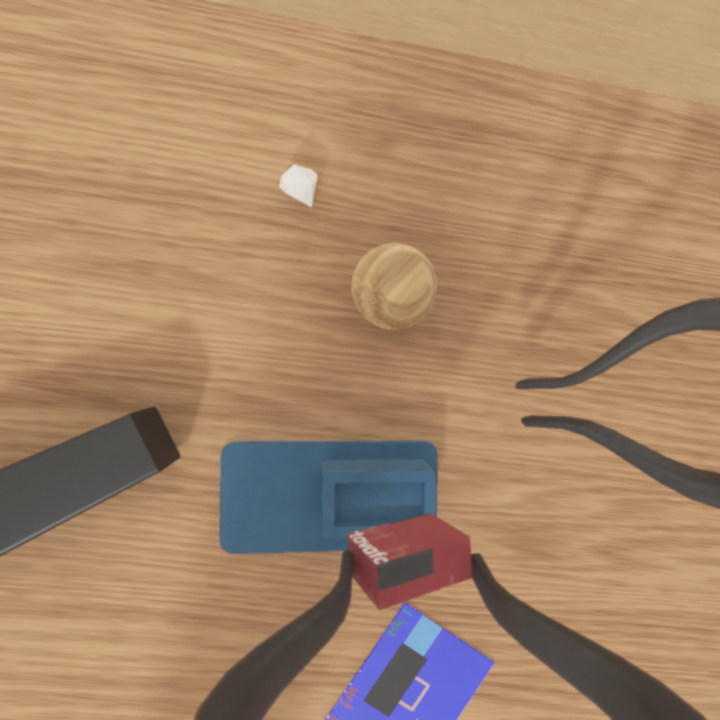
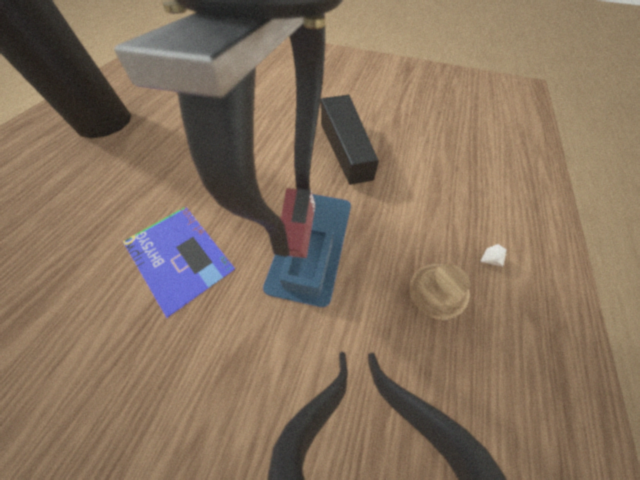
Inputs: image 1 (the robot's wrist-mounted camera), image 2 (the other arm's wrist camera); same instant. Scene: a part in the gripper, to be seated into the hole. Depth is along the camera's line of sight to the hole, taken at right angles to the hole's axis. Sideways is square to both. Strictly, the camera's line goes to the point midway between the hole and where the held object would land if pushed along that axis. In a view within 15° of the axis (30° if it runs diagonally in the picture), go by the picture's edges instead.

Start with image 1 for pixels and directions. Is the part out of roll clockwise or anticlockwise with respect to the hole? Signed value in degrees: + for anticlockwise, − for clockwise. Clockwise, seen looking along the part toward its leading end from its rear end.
+4
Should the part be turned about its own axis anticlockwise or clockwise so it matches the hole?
Clockwise
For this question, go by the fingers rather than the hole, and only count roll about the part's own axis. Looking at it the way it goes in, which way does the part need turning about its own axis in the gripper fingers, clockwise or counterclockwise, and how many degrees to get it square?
4° clockwise
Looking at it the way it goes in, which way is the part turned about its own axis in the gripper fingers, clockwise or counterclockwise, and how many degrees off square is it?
4° counterclockwise
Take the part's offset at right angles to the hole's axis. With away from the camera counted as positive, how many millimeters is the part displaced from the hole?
3.1 mm
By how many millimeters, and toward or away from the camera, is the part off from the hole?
3.1 mm away from the camera.
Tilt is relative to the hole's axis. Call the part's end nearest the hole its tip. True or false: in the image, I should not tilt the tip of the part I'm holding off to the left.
True
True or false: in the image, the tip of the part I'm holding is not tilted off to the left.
False
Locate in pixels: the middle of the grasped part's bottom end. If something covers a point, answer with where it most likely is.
(390, 540)
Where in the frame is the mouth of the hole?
(379, 504)
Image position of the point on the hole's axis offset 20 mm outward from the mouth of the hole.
(387, 522)
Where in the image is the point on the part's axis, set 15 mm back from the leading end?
(412, 559)
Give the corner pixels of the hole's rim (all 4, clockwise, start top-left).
(334, 482), (424, 481), (424, 525), (334, 527)
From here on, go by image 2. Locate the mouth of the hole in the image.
(307, 252)
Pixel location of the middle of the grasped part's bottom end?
(300, 230)
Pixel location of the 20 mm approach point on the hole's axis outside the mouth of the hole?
(306, 238)
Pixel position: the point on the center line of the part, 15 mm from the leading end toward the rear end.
(296, 223)
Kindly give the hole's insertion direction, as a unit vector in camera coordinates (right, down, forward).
[-0.01, 0.52, 0.86]
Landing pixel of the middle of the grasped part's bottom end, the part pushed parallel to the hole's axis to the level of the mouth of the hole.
(303, 251)
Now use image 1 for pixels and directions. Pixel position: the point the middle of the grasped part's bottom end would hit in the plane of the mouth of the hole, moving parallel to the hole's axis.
(379, 511)
